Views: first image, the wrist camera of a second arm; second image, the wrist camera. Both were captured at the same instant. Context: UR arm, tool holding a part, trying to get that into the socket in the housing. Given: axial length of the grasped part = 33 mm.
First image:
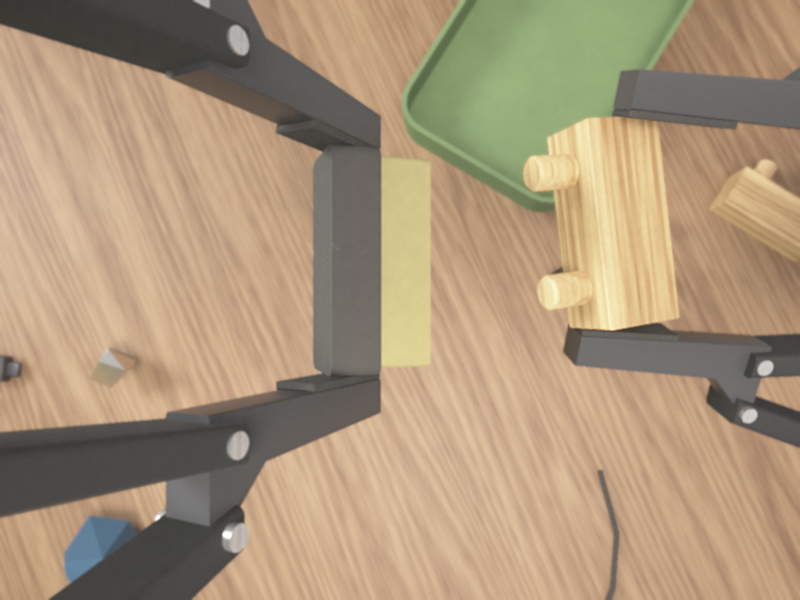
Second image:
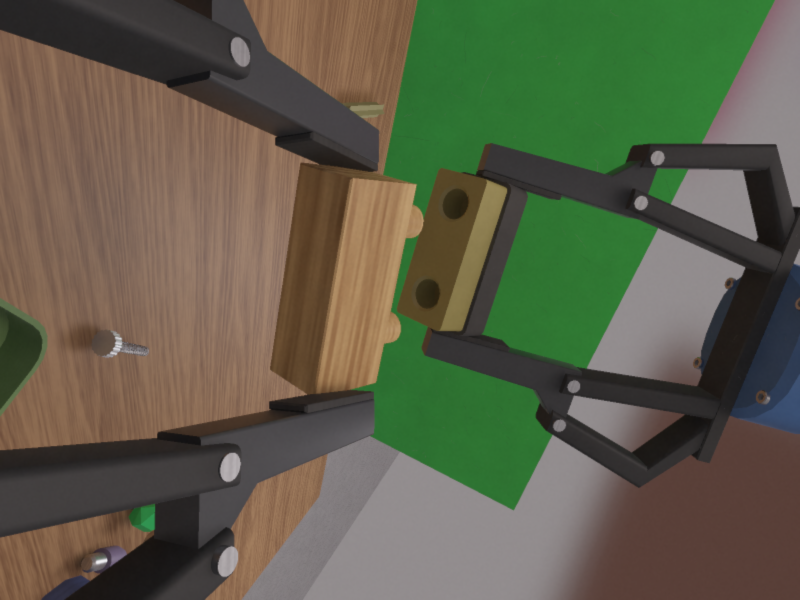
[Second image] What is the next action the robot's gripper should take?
Swing the part's tail end 8 degrees up in the image, pivoting on its leading end. Shift the part 0.94 cm up in the image and 0.95 cm farther from the camera. Then slide it straight in.

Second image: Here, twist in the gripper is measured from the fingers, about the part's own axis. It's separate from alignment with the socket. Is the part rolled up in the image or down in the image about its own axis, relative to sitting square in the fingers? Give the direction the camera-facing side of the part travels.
Down

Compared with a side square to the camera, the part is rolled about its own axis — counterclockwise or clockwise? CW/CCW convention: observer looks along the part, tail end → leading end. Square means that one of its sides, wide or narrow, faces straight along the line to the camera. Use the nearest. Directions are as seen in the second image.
Clockwise
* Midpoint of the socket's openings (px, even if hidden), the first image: x=416, y=265
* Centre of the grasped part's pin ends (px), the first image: x=538, y=233
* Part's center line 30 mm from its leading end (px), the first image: x=635, y=222
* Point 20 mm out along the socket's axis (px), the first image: x=487, y=266
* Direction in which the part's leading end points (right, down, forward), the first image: [-0.94, 0.14, -0.32]
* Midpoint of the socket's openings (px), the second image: x=439, y=249
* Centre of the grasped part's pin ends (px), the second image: x=400, y=275
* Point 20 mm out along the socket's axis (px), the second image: x=400, y=241
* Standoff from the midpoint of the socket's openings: 2.87 cm
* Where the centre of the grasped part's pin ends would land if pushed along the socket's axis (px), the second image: x=458, y=282
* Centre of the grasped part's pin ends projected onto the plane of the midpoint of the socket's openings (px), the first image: x=432, y=228

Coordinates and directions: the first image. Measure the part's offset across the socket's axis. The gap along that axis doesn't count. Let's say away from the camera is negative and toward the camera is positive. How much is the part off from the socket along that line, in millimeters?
+10.0 mm

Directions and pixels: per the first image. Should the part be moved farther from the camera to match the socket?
Yes
